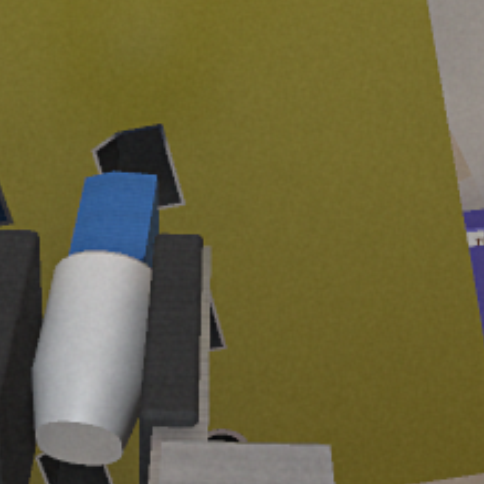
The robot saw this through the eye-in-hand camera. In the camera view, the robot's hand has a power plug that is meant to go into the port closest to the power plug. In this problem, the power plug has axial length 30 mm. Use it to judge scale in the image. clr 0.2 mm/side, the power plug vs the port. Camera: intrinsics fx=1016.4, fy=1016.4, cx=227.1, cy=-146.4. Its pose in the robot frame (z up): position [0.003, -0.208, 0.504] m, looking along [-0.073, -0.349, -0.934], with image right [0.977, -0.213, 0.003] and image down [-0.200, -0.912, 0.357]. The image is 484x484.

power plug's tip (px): [123, 199]
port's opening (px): [137, 171]
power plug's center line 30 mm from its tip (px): [79, 442]
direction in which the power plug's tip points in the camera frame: [0.08, -0.63, 0.78]
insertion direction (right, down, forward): [0.00, -0.36, 0.93]
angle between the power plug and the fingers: 18.3 degrees
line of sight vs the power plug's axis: 58.5 degrees
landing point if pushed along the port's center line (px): [130, 147]
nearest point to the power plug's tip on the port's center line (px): [130, 224]
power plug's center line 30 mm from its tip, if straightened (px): [96, 392]
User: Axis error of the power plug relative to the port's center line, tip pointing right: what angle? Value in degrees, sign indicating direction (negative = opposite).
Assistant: 2.3
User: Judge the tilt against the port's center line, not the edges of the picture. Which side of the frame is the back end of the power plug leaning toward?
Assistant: Left
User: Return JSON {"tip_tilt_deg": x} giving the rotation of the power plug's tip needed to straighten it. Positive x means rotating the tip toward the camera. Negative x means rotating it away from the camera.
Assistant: {"tip_tilt_deg": -18.5}
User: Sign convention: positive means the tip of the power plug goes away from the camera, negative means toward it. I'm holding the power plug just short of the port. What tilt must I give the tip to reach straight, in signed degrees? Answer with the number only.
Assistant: 18.5
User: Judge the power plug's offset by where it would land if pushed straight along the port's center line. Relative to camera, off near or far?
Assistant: Near
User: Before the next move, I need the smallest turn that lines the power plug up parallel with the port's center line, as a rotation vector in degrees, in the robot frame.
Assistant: [-17, 9, 0]
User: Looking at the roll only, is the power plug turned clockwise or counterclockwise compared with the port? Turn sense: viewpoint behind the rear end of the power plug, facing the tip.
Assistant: clockwise
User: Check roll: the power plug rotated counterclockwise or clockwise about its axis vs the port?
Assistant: clockwise
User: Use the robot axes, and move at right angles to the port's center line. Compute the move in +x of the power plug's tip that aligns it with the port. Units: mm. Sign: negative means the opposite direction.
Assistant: -0.1
